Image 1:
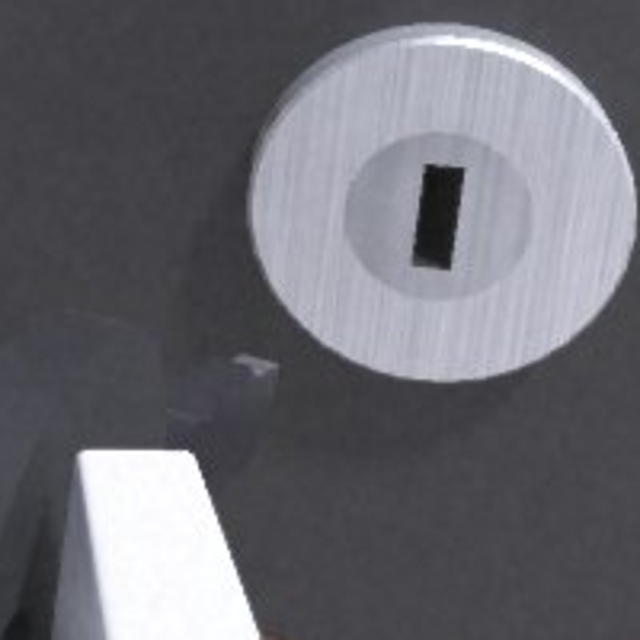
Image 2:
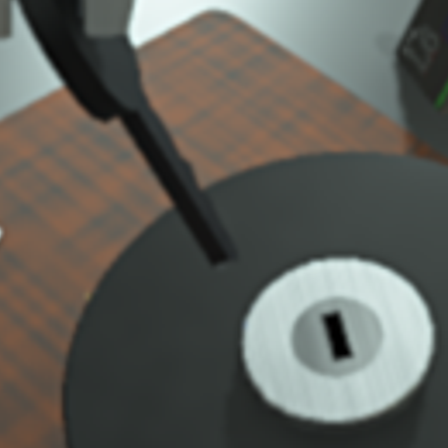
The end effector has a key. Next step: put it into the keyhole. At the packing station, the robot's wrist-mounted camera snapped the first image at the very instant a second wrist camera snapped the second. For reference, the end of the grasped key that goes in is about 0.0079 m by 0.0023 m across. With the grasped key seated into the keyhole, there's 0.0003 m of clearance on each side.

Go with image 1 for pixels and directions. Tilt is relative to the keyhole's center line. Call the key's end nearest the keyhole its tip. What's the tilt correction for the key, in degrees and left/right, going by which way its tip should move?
12° left

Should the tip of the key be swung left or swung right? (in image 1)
It should be swung left.

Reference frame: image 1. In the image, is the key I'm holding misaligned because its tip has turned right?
Yes

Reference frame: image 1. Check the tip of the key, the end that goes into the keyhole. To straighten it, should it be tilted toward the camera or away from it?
Toward the camera

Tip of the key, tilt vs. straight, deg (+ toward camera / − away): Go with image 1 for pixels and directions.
-16°

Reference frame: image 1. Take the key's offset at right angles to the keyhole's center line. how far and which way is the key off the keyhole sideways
13.1 mm left
